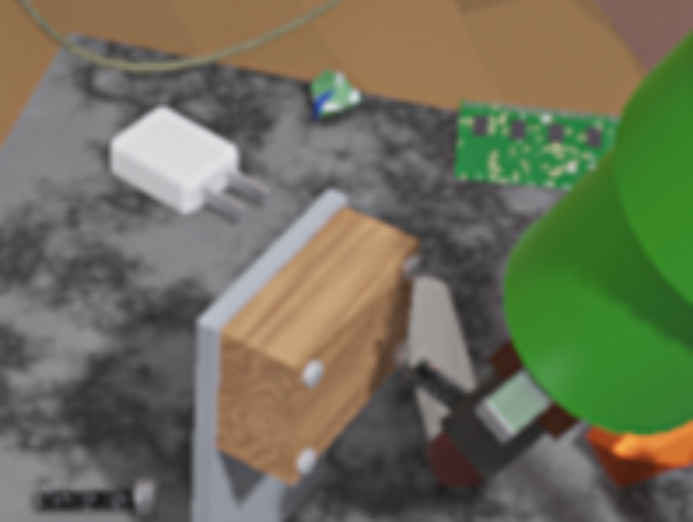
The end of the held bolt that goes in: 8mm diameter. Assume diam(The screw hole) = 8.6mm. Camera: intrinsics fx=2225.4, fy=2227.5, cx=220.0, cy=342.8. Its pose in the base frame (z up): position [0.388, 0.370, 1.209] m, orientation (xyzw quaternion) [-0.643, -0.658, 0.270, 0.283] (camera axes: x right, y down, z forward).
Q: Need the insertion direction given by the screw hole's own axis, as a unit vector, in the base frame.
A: [-0.54, -0.84, 0.00]
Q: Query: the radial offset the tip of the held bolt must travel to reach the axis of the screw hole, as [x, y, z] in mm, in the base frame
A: [1.1, -0.7, 0.0]
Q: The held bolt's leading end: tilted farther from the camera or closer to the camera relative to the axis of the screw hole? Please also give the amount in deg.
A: Can't tell exactly from this view: probably between 12° closer and 19° farther. A closer look or another angle would help.
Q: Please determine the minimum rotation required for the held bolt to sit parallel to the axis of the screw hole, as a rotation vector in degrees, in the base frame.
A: [5, -3, 9]
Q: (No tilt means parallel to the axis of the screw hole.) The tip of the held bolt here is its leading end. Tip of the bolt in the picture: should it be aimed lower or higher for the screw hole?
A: lower
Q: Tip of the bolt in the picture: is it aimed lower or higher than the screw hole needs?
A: higher
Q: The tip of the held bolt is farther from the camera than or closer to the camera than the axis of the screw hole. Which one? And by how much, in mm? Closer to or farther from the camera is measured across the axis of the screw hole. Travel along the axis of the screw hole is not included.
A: Hard to tell from this view: somewhere between 9 mm closer and 4 mm farther. I'd look again from closer, or from another side.
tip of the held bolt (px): [416, 368]
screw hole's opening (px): [374, 353]
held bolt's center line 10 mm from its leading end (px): [443, 389]
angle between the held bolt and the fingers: 68°
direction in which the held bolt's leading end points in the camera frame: [-0.72, -0.55, 0.41]
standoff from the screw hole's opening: 13 mm
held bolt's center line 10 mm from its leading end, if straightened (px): [447, 383]
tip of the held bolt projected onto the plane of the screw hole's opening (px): [376, 350]
